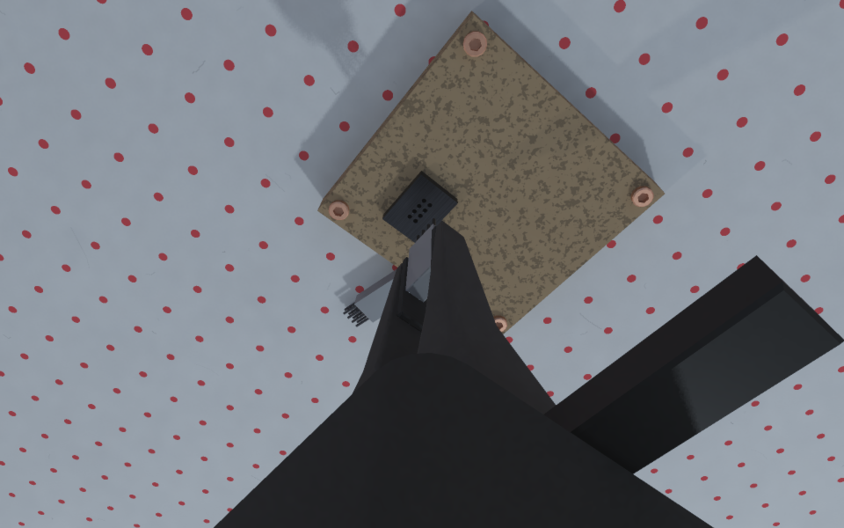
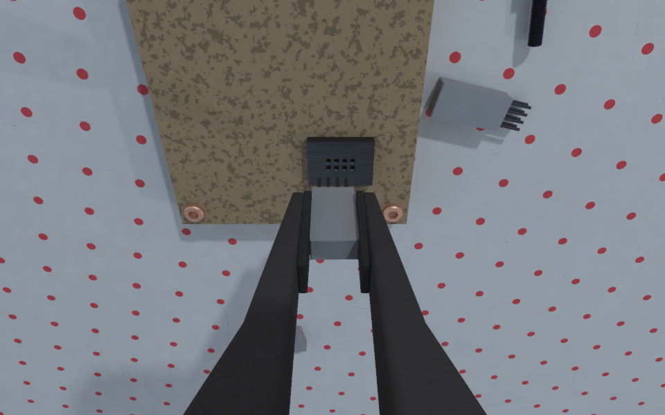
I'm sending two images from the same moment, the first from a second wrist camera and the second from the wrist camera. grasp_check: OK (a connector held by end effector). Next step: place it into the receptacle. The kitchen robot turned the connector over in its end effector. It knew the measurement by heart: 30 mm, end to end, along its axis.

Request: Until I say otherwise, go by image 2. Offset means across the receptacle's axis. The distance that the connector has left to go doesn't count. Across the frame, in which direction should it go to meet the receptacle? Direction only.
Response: right
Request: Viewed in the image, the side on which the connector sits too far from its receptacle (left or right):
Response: Left
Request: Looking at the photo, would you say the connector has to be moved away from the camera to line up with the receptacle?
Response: Yes
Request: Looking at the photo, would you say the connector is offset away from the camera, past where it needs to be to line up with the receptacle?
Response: No
